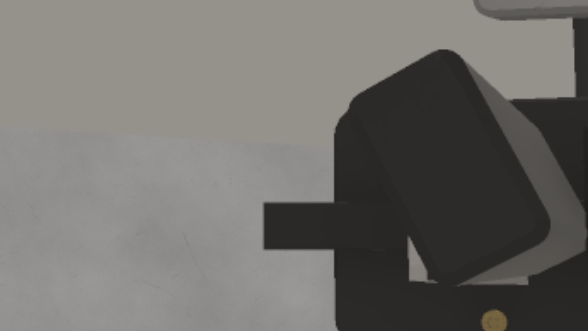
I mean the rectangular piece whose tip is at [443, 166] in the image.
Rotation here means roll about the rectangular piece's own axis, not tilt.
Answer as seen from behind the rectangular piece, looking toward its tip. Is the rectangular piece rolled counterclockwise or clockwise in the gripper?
clockwise

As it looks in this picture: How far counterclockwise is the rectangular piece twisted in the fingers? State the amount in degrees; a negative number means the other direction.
27

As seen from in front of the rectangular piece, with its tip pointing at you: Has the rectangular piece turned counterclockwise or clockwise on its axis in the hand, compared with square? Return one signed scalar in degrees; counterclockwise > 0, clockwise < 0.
27

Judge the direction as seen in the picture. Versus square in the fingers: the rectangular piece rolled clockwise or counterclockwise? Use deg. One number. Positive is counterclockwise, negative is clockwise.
27
